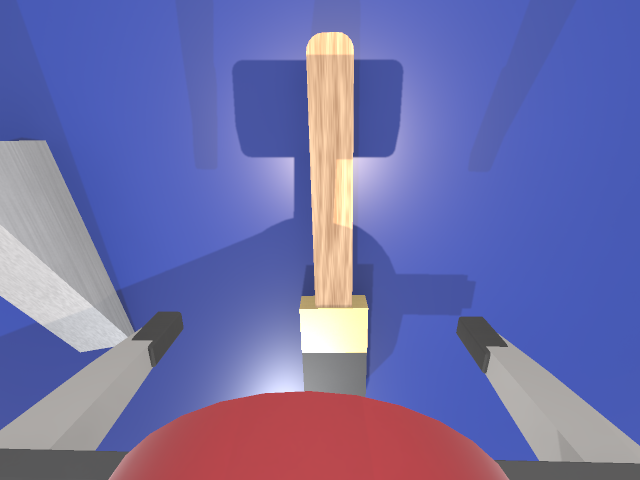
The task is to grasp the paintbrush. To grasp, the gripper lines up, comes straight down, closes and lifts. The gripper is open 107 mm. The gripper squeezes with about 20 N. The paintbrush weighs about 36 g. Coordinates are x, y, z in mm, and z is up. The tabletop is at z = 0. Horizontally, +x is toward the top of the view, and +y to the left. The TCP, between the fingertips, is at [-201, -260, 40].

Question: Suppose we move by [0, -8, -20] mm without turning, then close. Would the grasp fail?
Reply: Yes

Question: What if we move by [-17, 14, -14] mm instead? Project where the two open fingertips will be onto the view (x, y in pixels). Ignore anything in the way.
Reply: [171, 334] and [407, 338]

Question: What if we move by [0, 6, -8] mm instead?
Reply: [178, 309] and [434, 313]
